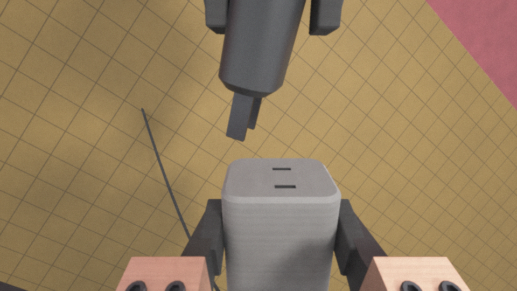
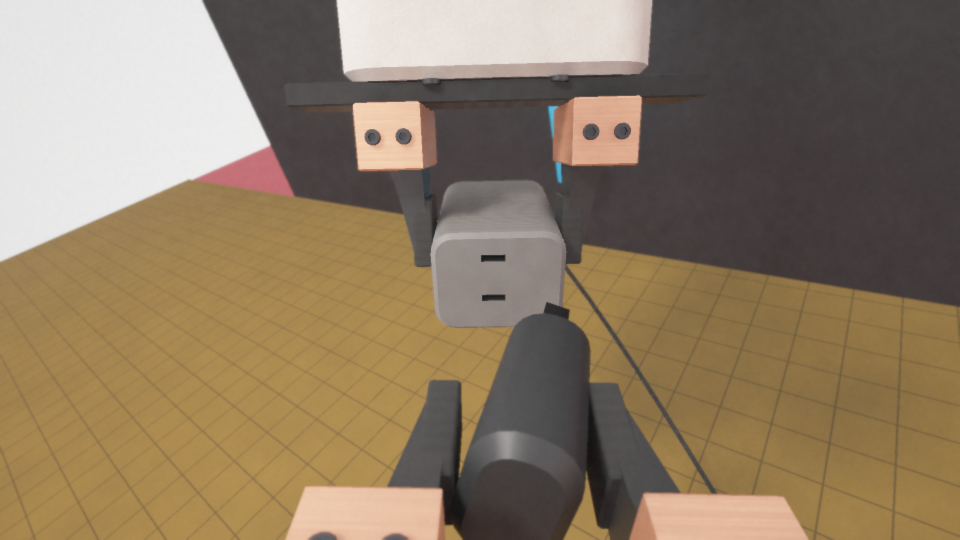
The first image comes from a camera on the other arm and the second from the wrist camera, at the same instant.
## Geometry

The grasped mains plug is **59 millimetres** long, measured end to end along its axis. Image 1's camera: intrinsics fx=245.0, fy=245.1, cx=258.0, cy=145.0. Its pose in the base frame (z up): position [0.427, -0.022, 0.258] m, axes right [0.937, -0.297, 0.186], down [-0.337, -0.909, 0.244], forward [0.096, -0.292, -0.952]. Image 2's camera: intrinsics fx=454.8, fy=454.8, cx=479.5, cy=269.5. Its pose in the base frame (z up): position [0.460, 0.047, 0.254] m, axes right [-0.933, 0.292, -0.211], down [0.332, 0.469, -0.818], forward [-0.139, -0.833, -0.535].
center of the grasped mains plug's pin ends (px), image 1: [241, 132]
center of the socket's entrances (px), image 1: [283, 177]
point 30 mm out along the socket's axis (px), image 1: [286, 88]
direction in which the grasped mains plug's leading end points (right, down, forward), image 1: [-0.23, 0.87, 0.43]
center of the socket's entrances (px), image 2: [493, 278]
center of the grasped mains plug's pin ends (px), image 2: [550, 327]
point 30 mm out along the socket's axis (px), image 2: [496, 340]
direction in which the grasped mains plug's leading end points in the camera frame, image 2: [0.24, -0.36, 0.90]
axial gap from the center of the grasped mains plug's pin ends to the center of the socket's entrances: 13.6 mm
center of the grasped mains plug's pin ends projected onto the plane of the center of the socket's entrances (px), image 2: [544, 301]
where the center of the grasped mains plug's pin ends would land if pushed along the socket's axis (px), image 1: [242, 167]
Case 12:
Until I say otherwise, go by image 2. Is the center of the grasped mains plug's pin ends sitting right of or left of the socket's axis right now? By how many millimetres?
right, 13.5 mm
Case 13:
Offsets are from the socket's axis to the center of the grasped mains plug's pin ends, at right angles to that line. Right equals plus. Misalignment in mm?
13.5 mm
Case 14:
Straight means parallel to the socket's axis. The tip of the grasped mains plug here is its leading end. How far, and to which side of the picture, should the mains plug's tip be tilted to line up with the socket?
13° to the left
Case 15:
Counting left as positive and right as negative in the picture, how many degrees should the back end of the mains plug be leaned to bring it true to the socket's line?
-13°
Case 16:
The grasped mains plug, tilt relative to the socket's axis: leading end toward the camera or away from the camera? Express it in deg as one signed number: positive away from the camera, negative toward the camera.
7
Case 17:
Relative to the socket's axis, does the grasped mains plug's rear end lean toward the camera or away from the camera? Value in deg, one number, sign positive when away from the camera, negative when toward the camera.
-7
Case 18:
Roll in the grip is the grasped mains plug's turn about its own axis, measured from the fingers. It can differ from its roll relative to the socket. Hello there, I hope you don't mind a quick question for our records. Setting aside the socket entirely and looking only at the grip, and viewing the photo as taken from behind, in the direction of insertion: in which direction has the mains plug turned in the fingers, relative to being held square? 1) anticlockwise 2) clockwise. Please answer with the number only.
2
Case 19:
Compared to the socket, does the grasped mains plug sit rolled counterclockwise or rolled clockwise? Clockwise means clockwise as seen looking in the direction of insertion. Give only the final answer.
clockwise
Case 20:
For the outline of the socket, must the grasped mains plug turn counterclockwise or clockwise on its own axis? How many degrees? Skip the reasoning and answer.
counterclockwise, 15°
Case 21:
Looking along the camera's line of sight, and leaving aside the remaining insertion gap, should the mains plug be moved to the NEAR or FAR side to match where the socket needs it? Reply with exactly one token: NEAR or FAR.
NEAR
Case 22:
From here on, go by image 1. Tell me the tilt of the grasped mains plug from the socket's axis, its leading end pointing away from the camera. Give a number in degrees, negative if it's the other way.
5
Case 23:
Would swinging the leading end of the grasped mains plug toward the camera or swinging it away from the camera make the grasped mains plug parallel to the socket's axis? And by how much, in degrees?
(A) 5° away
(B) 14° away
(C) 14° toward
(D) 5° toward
D
